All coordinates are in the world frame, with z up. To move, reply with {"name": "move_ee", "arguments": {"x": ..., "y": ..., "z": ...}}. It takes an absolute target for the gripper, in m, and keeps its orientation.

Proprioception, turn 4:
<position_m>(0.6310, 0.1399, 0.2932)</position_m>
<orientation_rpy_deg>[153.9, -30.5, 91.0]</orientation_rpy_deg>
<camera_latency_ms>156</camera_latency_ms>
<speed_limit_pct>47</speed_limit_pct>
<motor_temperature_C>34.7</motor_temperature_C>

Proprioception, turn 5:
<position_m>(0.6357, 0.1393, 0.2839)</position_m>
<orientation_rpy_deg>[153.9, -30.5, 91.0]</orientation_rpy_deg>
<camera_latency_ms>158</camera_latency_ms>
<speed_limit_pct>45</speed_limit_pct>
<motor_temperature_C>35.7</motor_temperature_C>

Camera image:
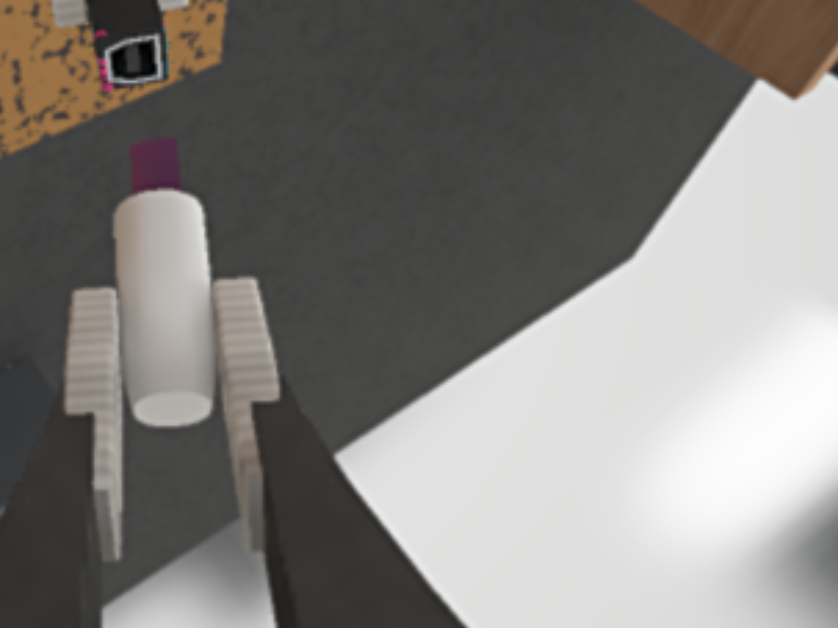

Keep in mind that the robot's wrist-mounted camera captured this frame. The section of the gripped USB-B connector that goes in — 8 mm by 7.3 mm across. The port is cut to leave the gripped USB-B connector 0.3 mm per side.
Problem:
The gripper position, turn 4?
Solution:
(0.6310, 0.1399, 0.2932)
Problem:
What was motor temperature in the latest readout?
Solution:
35.7 C
